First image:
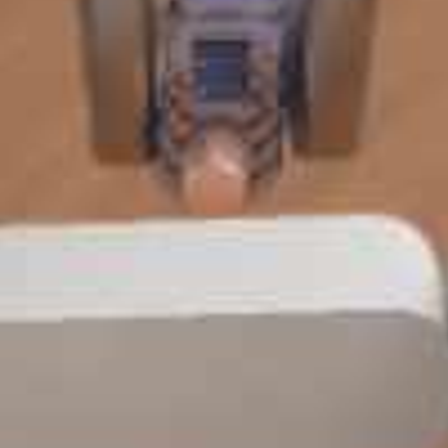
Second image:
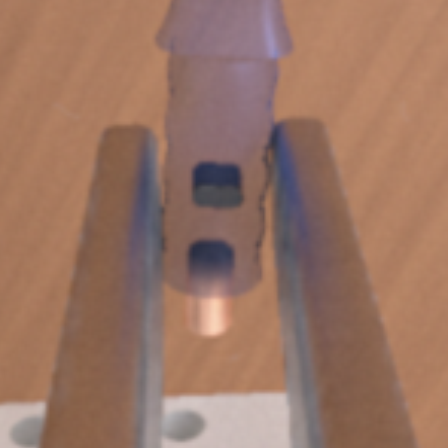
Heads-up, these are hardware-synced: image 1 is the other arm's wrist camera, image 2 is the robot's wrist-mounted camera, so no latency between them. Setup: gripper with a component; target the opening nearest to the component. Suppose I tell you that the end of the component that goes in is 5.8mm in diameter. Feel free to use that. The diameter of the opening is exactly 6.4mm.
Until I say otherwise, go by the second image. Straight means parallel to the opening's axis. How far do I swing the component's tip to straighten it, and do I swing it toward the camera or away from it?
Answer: 3°, away from the camera
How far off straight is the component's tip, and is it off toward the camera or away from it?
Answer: 3°, toward the camera
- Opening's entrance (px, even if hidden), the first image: x=177, y=292
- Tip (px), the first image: x=213, y=191
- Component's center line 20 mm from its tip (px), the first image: x=221, y=101
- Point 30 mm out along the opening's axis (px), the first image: x=166, y=125
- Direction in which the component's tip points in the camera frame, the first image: [-0.08, 0.53, -0.84]
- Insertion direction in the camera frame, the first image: [0.02, 0.58, -0.81]
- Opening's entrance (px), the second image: x=181, y=425
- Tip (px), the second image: x=206, y=323
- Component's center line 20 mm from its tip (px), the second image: x=215, y=182
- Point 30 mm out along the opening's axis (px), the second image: x=169, y=235
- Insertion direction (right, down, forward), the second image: [0.03, 0.87, 0.50]
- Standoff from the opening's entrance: 17 mm
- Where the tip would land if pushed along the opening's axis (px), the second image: x=211, y=424
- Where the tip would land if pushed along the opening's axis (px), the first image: x=223, y=288
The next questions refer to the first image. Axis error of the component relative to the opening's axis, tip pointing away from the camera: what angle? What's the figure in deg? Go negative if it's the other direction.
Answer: -4
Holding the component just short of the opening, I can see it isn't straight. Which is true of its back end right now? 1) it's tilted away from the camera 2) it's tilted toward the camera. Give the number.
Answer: 1
